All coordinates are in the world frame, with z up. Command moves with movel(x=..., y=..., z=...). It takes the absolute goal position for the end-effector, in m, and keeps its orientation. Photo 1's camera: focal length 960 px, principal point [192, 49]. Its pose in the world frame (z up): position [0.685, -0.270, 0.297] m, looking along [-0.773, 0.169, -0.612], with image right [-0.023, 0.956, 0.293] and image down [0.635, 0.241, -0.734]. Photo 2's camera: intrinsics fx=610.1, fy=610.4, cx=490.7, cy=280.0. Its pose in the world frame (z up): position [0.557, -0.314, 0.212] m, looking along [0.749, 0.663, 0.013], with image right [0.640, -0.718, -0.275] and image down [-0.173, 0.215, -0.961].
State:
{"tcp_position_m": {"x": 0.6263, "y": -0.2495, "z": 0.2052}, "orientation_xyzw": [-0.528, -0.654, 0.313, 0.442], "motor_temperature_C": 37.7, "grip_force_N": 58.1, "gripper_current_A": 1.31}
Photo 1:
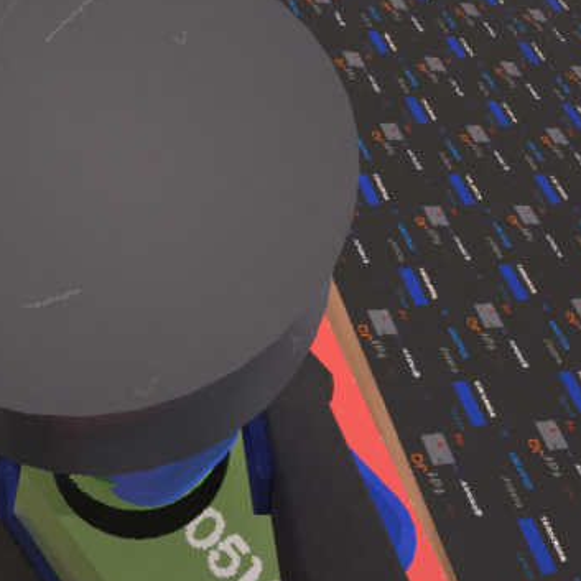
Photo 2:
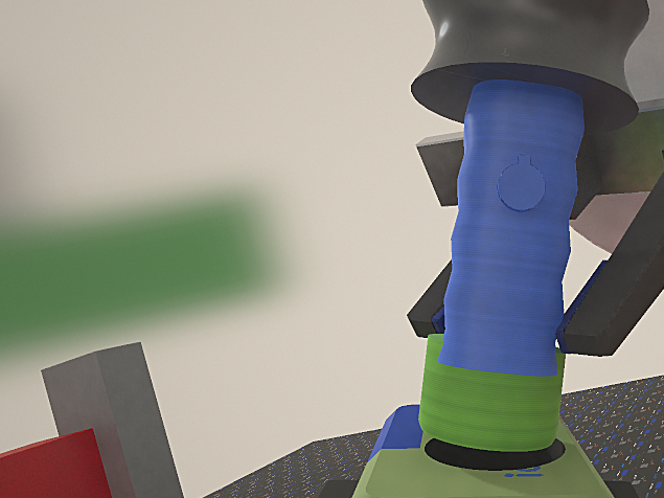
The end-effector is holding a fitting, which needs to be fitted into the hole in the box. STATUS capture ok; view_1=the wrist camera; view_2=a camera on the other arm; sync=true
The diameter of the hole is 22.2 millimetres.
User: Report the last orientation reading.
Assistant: [-0.528, -0.654, 0.313, 0.442]
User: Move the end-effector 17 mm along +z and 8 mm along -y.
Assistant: movel(x=0.6263, y=-0.2575, z=0.2222)
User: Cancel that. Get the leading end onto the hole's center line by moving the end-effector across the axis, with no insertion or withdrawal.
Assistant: movel(x=0.6284, y=-0.2493, z=0.2049)
